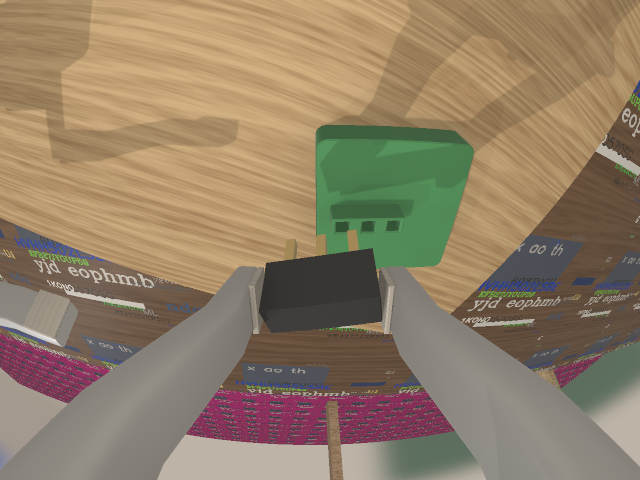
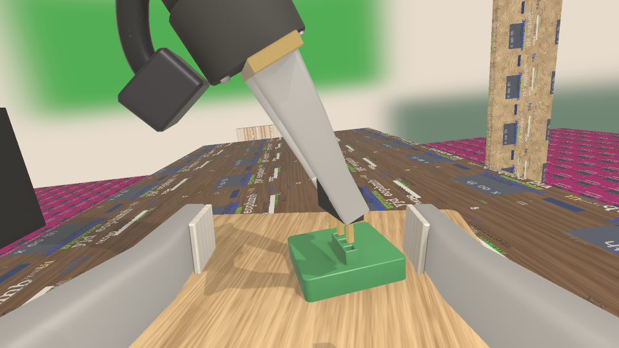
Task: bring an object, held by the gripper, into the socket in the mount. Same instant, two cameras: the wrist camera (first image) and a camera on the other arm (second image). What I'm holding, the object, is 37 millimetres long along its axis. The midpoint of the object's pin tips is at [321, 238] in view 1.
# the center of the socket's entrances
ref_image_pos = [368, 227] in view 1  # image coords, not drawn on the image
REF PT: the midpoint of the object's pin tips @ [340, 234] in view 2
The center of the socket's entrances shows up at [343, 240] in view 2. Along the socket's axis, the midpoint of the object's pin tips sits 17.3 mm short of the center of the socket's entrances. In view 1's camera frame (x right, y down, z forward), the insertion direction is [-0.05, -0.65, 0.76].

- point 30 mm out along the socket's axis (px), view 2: [341, 204]

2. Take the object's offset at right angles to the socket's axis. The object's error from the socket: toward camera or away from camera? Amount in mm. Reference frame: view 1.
Toward camera, 13 mm.

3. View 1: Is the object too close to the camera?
Yes.

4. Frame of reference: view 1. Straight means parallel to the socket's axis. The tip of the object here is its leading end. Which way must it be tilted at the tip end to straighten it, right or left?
left

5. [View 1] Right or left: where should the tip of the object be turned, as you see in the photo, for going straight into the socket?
left

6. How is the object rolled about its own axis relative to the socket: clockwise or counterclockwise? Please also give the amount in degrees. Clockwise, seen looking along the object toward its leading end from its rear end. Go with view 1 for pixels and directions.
counterclockwise, 11.2°

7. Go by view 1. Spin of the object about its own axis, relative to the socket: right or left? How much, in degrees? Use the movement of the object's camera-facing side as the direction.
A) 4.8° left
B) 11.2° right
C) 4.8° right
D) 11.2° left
D
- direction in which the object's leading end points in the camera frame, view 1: [0.00, -0.66, 0.75]
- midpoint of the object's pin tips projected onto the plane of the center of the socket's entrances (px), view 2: [342, 256]

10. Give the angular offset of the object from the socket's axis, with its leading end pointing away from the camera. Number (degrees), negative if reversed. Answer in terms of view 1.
-0.2
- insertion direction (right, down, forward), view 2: [0.10, 0.96, 0.25]

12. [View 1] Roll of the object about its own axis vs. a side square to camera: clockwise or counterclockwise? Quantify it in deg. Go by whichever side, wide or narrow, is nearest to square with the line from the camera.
counterclockwise, 11.0°
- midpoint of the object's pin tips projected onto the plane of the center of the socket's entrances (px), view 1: [319, 212]
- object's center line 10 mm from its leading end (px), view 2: [339, 220]

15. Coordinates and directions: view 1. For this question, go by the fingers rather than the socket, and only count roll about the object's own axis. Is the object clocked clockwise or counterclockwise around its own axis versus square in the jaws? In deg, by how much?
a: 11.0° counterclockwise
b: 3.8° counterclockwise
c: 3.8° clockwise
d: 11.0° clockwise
a
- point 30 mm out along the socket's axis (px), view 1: [380, 275]
